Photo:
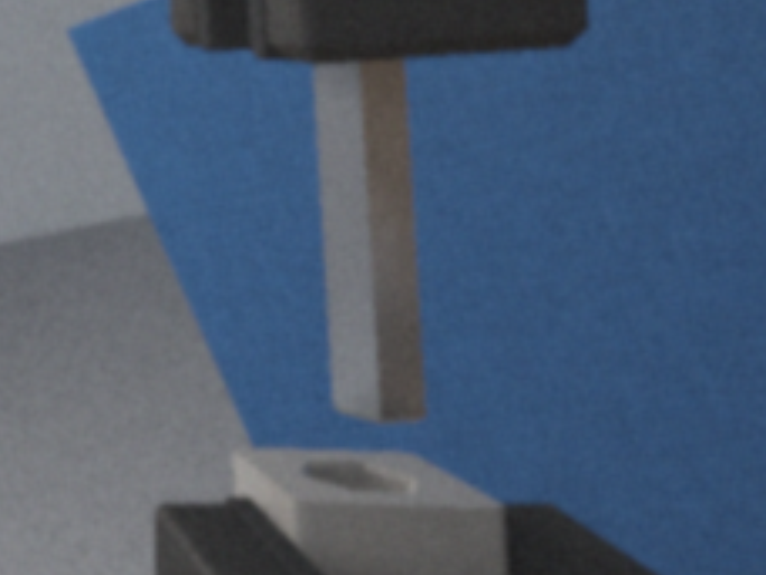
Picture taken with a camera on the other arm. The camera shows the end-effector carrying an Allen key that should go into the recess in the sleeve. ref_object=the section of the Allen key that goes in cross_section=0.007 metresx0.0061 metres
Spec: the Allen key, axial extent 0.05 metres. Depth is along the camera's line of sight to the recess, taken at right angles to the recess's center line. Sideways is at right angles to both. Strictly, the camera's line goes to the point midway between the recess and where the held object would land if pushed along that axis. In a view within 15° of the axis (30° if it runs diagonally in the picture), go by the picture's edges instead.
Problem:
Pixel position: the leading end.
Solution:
[378, 408]
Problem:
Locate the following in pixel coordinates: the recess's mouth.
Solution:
[358, 475]
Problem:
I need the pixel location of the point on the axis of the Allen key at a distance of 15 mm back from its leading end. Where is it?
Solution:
[366, 212]
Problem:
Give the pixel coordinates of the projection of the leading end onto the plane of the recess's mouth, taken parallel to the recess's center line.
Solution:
[382, 463]
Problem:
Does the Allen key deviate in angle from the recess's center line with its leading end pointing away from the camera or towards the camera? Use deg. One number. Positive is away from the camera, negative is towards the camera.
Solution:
9
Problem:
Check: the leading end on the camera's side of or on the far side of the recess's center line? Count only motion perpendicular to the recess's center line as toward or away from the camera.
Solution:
Far side
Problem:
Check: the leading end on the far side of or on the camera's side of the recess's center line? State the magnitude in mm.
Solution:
4.4 mm to the far side
